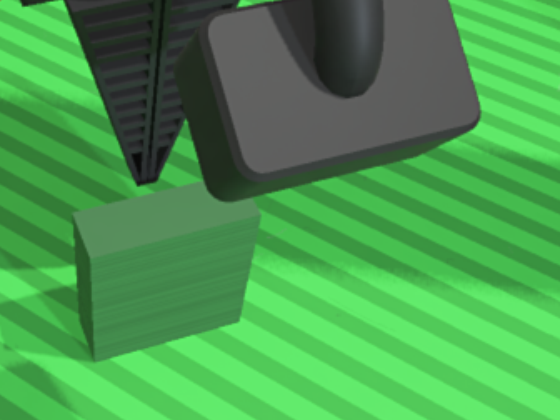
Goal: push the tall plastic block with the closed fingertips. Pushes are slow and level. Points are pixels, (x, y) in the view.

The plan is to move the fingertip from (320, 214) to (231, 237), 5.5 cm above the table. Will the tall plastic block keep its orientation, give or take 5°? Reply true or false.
true
